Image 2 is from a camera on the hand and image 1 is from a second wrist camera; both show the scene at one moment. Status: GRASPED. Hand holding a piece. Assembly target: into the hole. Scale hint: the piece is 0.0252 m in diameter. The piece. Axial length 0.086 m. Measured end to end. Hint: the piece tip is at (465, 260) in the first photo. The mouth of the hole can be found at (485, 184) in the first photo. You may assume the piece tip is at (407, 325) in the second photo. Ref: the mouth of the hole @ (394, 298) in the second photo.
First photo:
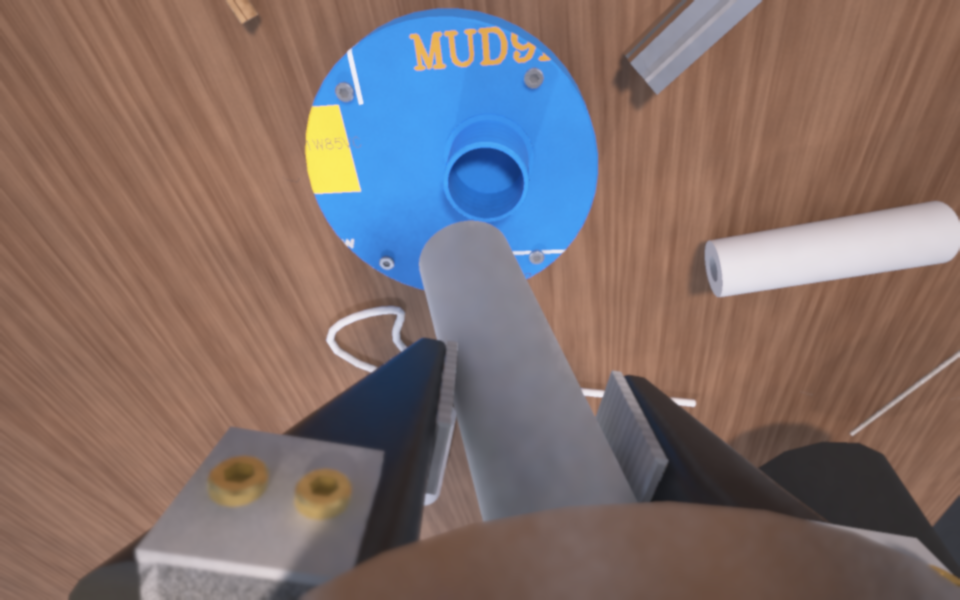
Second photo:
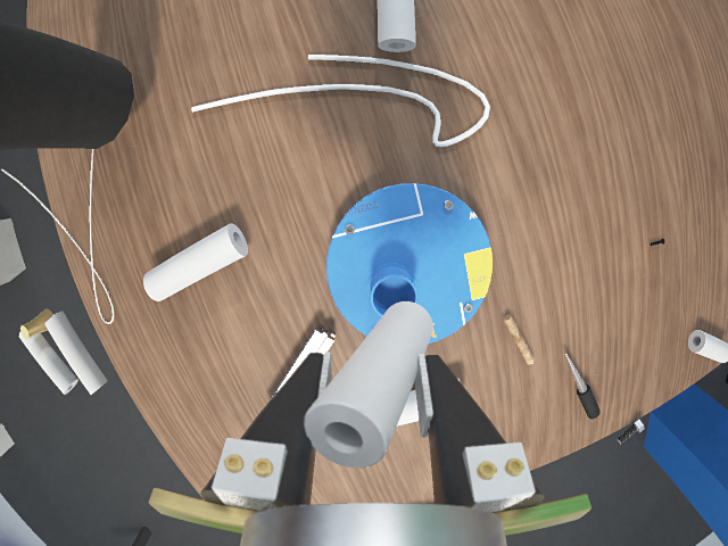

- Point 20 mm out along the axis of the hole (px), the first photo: (482, 213)

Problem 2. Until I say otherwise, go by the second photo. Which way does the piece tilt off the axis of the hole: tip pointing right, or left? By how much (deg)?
17° right

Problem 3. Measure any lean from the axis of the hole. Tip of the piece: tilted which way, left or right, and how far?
17° to the right
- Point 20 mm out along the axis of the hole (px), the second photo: (396, 309)
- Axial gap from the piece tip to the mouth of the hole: 45.4 mm

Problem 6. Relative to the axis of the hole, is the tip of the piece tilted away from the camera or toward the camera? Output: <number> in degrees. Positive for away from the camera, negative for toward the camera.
5

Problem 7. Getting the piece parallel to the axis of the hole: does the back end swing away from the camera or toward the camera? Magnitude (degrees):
5° away
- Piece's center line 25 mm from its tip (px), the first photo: (488, 323)
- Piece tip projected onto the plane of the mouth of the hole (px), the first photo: (476, 185)
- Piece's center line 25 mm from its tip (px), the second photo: (395, 347)

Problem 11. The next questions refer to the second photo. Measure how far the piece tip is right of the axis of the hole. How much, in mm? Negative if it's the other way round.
3.4

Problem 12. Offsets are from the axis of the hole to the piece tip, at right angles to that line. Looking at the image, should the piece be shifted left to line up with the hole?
Yes
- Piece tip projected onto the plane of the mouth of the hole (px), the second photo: (399, 296)

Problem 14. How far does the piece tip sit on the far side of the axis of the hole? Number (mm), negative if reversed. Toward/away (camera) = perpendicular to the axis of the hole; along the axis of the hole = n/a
-0.2

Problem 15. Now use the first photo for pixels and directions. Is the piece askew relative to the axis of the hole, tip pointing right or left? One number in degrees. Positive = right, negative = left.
-18

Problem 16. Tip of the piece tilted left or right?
Left
